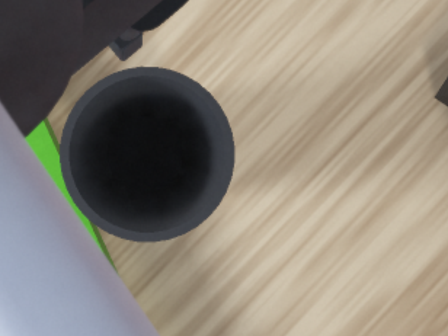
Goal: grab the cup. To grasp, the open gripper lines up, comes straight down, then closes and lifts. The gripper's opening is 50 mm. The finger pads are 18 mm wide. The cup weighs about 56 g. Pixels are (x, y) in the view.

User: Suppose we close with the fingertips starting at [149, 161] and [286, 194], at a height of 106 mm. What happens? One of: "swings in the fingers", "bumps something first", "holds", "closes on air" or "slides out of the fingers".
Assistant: closes on air
